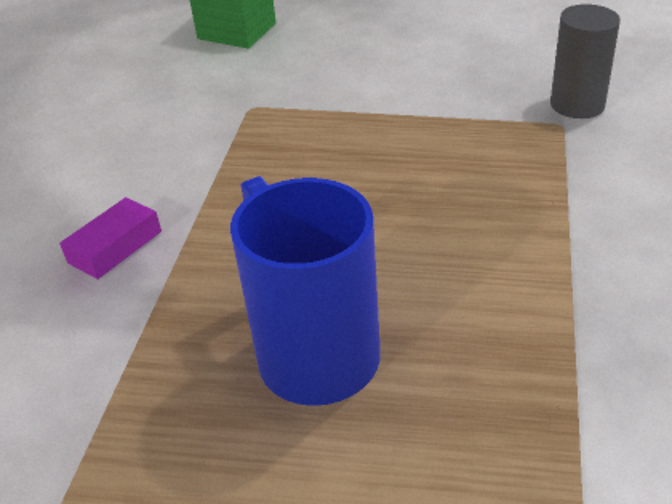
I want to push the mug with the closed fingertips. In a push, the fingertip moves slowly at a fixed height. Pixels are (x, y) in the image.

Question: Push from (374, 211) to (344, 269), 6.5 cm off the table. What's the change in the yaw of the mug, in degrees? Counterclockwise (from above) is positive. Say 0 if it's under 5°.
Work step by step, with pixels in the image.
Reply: In the image, it goes mostly down.
The center of mass is at (306, 294). Projected to the push's height, it's at (302, 266).
The push's line passes right of the center of mass.
Pushing down, right of the center of mass, turns it clockwise.
Answer: -24
